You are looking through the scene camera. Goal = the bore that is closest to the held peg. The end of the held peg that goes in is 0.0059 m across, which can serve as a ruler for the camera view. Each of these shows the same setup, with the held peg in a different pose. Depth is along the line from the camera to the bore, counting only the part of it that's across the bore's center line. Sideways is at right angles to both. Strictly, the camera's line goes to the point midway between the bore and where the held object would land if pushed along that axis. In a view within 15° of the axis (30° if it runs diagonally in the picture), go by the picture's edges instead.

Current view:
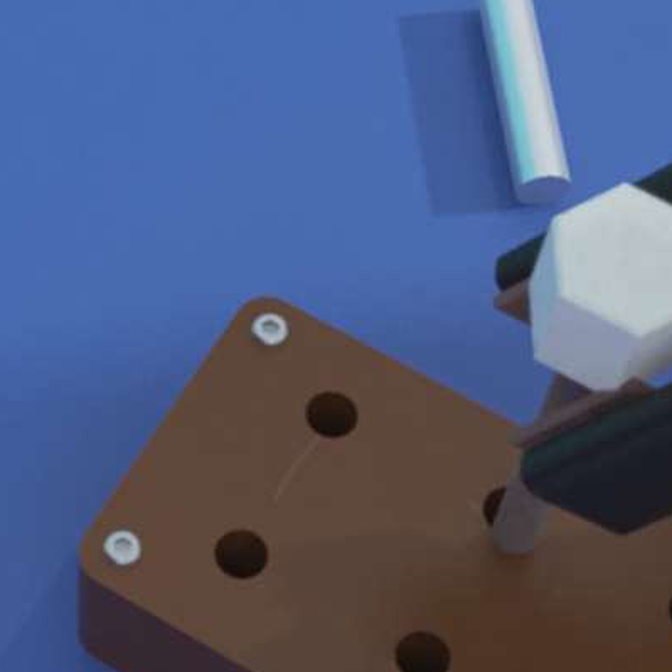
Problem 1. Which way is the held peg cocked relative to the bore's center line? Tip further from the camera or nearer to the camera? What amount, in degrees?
further, 2°
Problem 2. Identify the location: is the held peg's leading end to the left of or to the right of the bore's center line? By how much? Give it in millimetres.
right, 1.6 mm
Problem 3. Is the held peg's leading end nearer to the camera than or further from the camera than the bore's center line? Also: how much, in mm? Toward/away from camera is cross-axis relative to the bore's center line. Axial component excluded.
nearer, 3.3 mm
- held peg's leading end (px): [514, 532]
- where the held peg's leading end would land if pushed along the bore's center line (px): [513, 536]
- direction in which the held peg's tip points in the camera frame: [0.02, 0.48, 0.88]

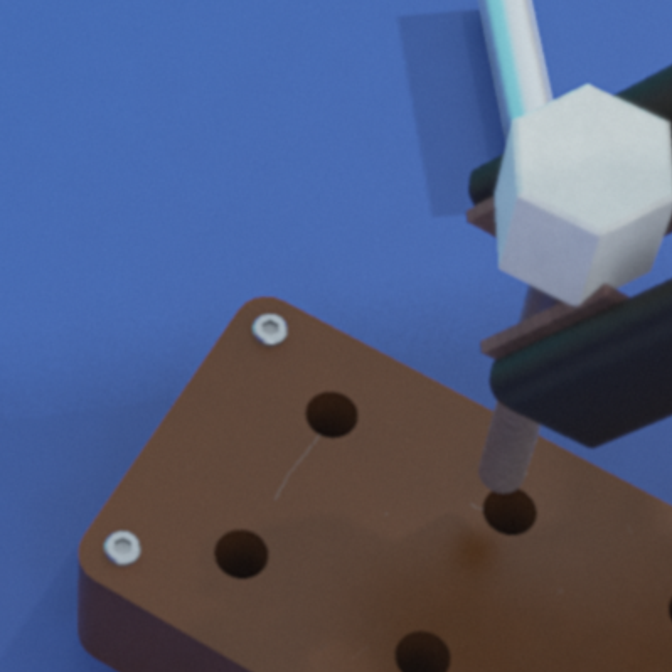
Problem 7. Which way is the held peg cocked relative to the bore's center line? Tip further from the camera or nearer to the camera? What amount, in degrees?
further, 1°
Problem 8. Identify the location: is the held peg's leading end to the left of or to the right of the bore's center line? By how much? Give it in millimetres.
left, 2.6 mm
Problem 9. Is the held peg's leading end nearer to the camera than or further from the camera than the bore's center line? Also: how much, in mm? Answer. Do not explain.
nearer, 1.2 mm
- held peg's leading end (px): [501, 471]
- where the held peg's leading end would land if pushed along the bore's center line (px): [488, 511]
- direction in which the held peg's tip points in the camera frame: [0.05, 0.50, 0.86]

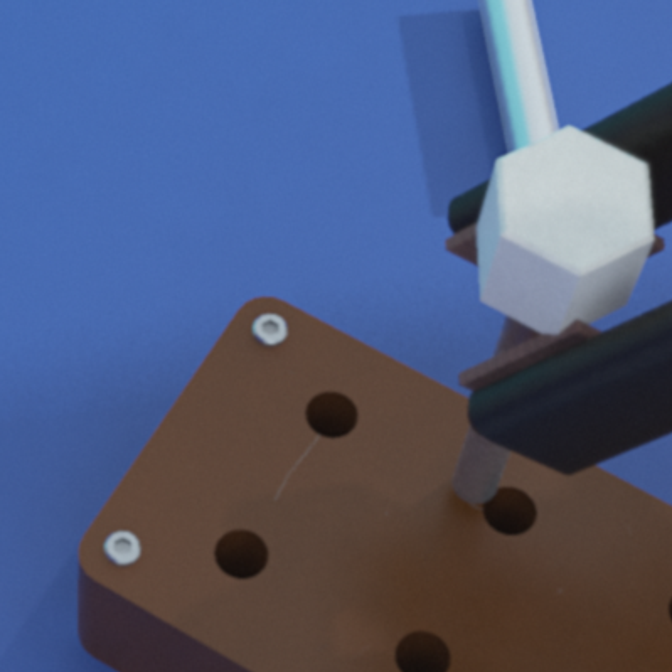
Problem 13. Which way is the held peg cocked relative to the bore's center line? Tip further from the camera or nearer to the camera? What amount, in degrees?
further, 2°
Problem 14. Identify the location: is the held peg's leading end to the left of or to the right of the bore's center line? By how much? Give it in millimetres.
left, 5.4 mm
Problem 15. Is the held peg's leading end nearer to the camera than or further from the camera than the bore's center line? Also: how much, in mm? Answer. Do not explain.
further, 0.9 mm
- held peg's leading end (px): [474, 482]
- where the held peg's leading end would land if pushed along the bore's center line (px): [471, 491]
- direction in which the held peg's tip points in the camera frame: [0.03, 0.48, 0.88]

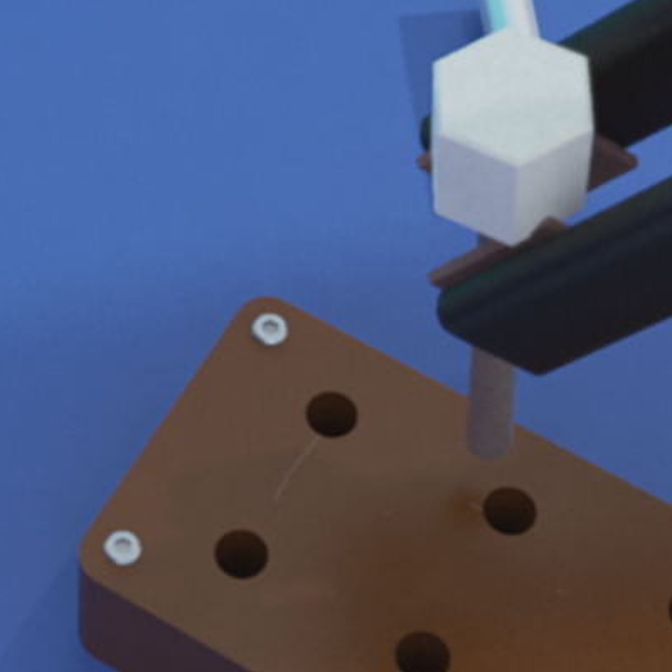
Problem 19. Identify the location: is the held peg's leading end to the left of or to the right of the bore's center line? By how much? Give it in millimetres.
left, 5.4 mm
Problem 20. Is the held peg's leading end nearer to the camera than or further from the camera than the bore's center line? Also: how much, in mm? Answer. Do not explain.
further, 3.6 mm
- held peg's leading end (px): [488, 440]
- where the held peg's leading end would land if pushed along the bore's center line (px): [477, 474]
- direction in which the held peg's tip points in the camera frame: [0.13, 0.54, 0.83]

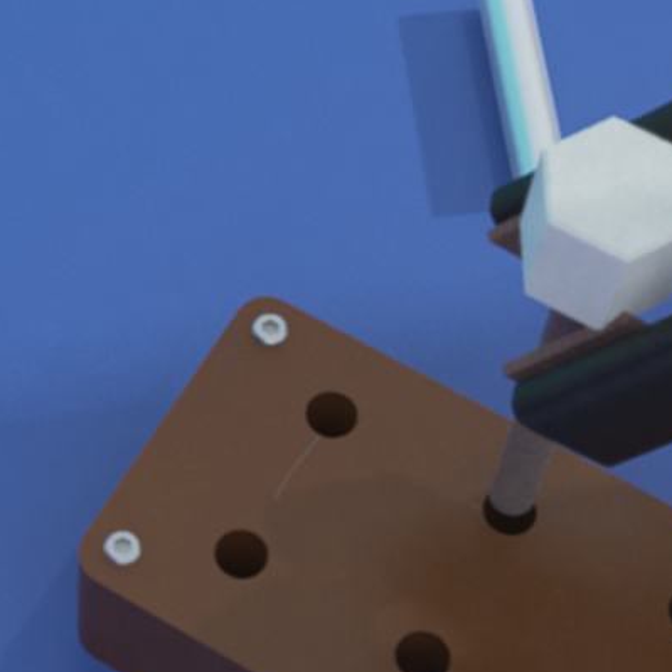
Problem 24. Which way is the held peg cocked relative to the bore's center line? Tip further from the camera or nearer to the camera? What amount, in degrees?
0°
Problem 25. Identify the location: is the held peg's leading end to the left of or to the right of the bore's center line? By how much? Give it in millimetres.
left, 0.4 mm
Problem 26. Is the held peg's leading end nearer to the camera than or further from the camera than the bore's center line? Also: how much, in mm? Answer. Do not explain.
further, 1.2 mm
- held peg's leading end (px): [511, 494]
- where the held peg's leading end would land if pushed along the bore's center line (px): [509, 502]
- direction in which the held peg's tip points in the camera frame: [0.03, 0.51, 0.86]

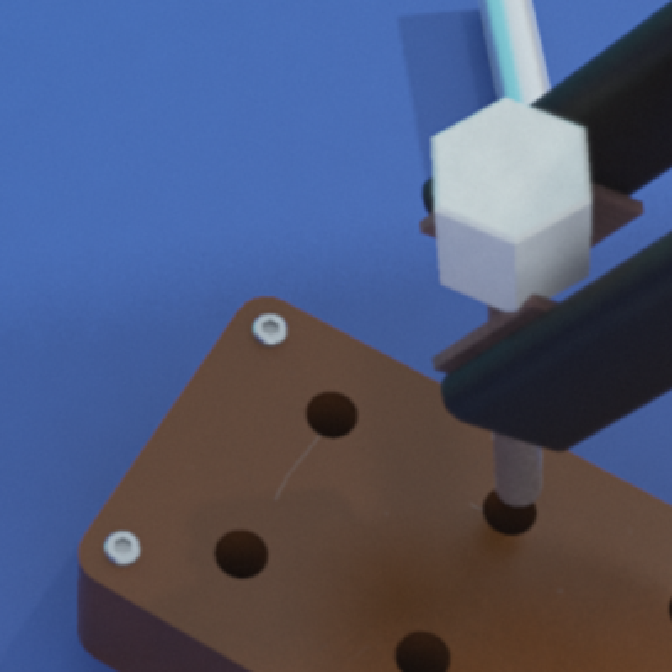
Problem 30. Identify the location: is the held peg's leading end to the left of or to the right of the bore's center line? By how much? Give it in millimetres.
0.0 mm
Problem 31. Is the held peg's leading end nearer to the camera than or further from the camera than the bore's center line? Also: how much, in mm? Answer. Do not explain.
0.0 mm
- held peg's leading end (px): [518, 485]
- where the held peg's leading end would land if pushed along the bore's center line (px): [509, 510]
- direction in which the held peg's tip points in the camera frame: [0.19, 0.52, 0.84]
